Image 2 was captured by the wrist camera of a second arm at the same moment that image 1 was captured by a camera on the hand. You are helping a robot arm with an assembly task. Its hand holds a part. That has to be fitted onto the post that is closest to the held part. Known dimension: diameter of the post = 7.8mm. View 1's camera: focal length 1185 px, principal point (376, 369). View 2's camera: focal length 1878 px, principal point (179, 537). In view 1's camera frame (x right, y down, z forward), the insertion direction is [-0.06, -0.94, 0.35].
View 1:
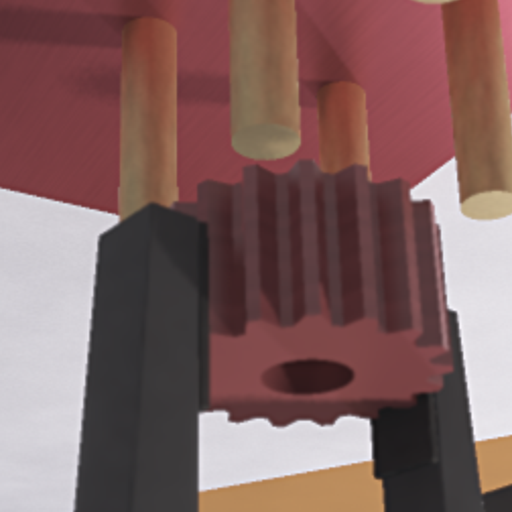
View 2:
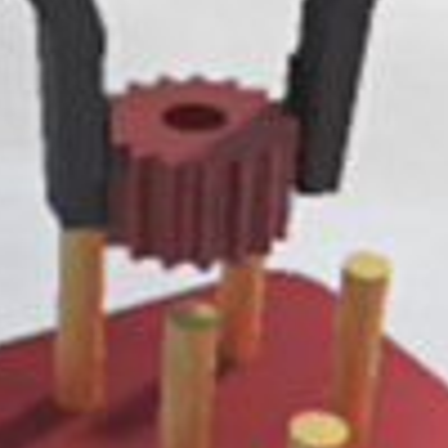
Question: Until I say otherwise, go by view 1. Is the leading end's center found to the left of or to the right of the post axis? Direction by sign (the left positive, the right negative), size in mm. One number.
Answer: -3.5

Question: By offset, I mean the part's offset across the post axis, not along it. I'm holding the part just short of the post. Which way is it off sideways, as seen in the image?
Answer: Right.

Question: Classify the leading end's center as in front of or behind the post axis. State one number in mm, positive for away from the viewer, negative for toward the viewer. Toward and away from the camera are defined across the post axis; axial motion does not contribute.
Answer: -3.0

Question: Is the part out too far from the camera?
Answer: No

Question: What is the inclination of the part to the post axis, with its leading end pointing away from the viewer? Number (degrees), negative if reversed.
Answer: 2

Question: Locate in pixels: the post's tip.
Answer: (266, 142)

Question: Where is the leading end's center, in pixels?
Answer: (301, 235)

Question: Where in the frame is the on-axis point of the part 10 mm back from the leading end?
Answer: (304, 320)

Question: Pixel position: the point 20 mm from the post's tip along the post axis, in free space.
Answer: (271, 304)

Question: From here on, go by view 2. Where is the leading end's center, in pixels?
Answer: (190, 221)

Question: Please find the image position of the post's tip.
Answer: (192, 315)

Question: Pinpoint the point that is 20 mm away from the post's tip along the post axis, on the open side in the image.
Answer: (201, 196)

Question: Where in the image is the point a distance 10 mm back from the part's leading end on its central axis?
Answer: (192, 159)

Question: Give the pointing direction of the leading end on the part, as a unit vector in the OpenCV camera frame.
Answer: [-0.03, 0.79, 0.62]

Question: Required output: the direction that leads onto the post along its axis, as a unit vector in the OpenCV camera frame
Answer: [-0.06, 0.77, 0.63]

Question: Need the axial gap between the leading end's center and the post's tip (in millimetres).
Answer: 13.4

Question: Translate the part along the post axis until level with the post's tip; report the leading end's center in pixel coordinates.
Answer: (184, 298)

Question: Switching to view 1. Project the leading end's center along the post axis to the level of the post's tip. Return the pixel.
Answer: (296, 127)
